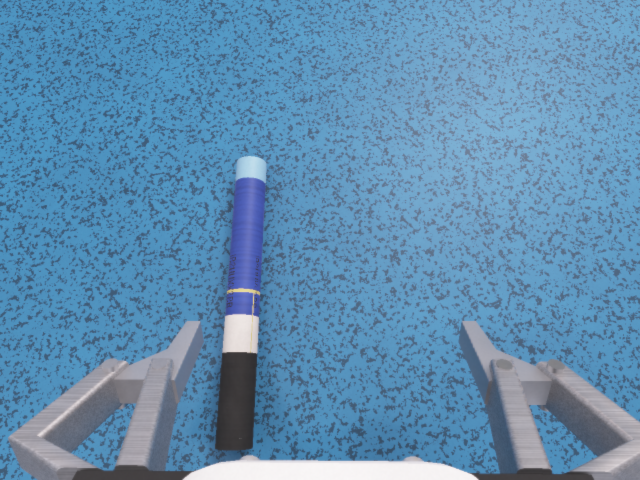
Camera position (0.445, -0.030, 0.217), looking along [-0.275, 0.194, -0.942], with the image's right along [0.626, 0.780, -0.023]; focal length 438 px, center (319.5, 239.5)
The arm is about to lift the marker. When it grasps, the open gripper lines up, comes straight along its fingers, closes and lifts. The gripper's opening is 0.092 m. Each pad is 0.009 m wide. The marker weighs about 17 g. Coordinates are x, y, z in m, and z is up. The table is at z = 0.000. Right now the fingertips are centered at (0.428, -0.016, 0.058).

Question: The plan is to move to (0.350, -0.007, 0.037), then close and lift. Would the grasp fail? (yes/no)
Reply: yes

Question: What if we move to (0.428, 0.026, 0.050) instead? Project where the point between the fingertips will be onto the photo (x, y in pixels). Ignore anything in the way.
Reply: (413, 266)

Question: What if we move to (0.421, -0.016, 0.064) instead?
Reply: (318, 314)

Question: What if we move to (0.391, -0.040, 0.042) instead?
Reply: (227, 303)

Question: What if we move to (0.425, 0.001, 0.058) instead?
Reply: (361, 295)
